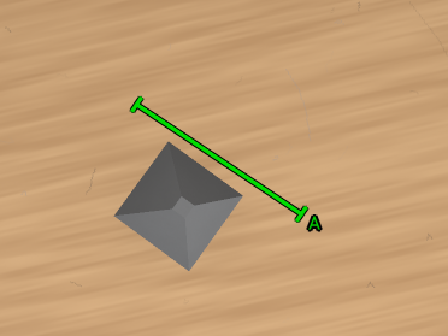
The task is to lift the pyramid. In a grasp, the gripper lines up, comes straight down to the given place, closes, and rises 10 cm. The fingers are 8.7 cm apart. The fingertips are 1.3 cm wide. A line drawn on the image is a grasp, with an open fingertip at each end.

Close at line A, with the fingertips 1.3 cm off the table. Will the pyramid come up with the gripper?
No
